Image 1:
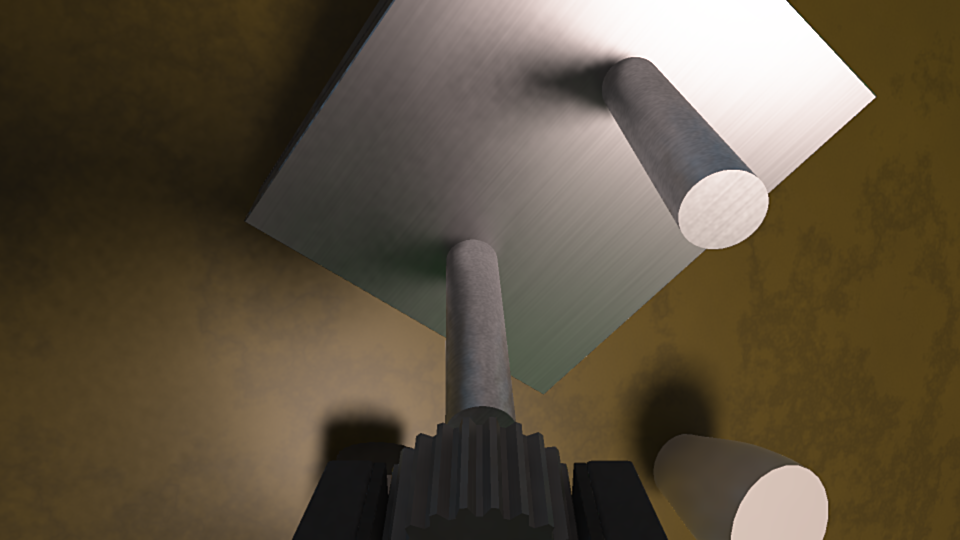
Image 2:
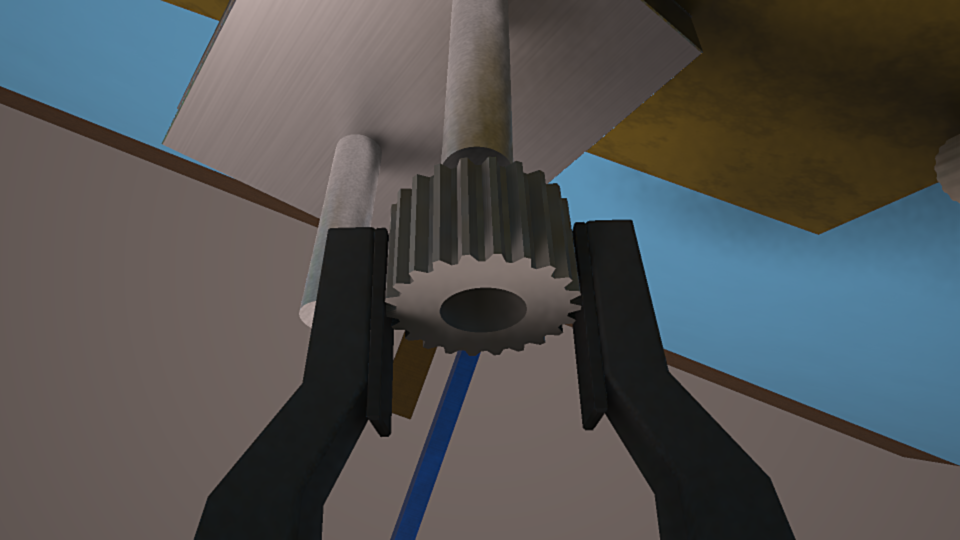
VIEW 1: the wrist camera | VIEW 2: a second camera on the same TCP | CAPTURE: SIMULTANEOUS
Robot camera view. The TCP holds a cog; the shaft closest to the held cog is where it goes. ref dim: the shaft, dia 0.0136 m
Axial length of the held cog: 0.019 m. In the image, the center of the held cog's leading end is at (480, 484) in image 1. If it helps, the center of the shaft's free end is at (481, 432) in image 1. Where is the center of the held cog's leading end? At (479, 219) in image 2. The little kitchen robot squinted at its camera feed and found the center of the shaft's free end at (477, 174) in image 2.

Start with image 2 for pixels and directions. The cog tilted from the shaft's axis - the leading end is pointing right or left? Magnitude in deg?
left, 2°
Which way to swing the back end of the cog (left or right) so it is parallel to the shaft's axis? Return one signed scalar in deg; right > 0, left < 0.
-2
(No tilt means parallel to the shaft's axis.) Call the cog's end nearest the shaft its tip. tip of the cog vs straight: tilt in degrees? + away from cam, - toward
-4°
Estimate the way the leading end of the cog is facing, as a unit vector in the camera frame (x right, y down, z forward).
[-0.03, -0.82, 0.57]
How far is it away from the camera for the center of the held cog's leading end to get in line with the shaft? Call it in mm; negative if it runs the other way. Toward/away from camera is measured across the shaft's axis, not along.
0
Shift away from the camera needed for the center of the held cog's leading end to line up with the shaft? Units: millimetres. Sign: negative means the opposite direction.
0
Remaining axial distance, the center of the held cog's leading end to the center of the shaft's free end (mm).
12 mm
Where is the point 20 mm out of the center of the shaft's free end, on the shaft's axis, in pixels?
(475, 257)
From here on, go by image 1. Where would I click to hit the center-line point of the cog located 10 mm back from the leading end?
(480, 532)
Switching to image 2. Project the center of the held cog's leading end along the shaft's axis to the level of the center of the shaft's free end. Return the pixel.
(480, 173)
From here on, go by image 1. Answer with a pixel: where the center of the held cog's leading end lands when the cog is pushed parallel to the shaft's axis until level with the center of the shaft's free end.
(477, 433)
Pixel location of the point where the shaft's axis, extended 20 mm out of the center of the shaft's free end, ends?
(486, 524)
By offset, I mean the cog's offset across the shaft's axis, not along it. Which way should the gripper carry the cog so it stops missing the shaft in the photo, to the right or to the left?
It should carry it to the right.
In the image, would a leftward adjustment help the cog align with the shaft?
No
